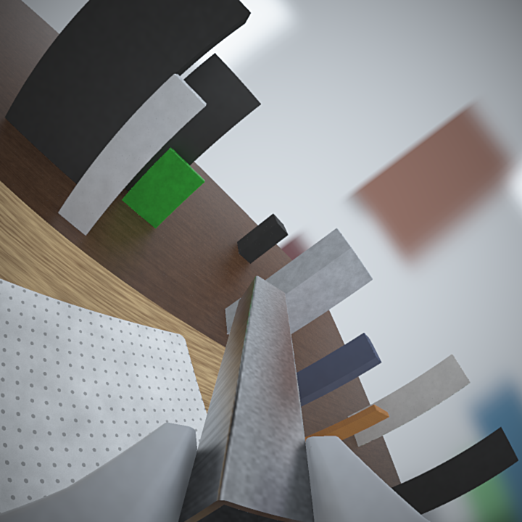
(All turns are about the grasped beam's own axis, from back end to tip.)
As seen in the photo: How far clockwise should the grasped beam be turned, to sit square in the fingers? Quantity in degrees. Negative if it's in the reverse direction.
-29
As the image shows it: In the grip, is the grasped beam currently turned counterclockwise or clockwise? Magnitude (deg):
29 deg clockwise
